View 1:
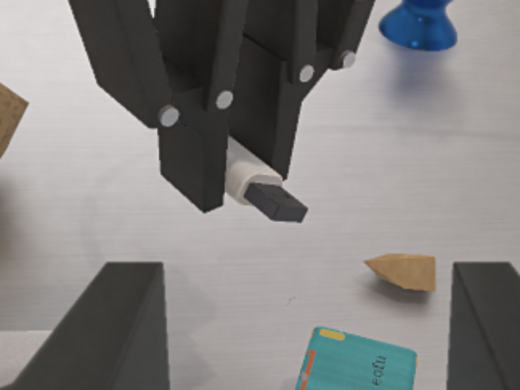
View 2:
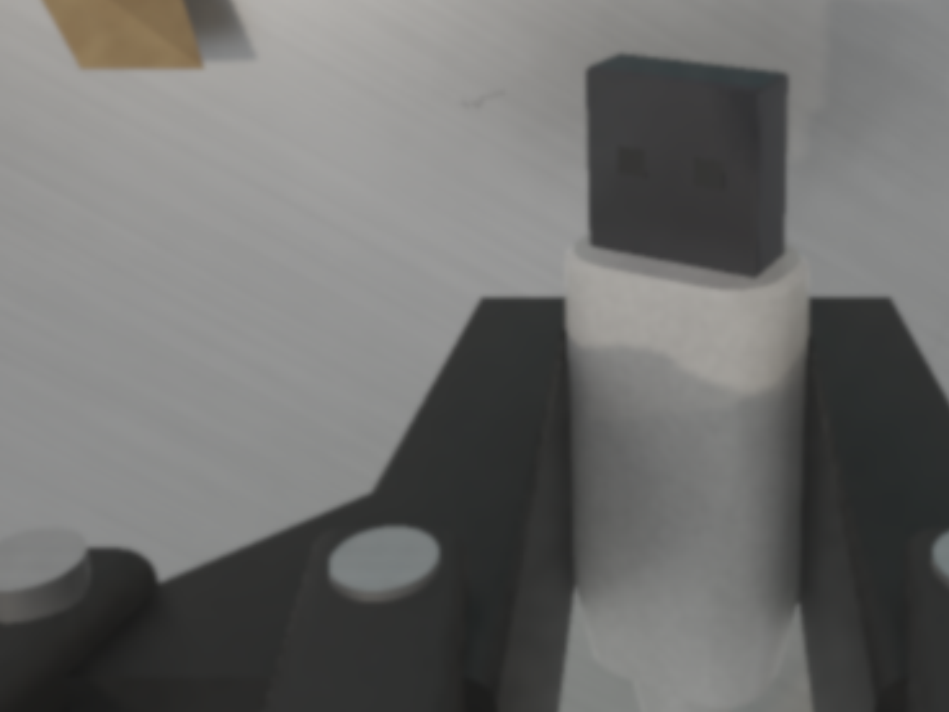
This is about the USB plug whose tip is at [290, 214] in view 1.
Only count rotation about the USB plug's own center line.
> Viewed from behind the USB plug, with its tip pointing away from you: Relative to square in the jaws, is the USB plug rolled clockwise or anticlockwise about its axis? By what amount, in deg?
27° anticlockwise

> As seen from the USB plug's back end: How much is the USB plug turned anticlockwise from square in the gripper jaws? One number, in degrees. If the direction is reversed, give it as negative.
27

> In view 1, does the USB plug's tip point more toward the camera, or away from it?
Toward
